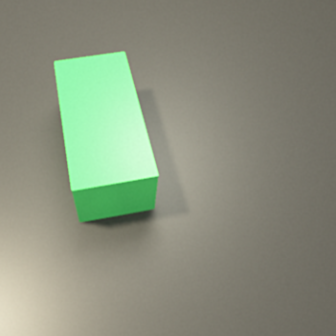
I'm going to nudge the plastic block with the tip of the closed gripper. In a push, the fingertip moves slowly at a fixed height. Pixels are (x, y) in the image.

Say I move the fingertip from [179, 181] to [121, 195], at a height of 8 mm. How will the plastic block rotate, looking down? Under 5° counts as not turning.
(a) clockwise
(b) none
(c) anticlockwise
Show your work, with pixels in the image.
In the image, it goes mostly left.
The center of mass is at [103, 133]. Projected to the push's height, it's at [104, 145].
The push's line passes below the center of mass.
Pushing left, below the center of mass, turns it clockwise.
Answer: a
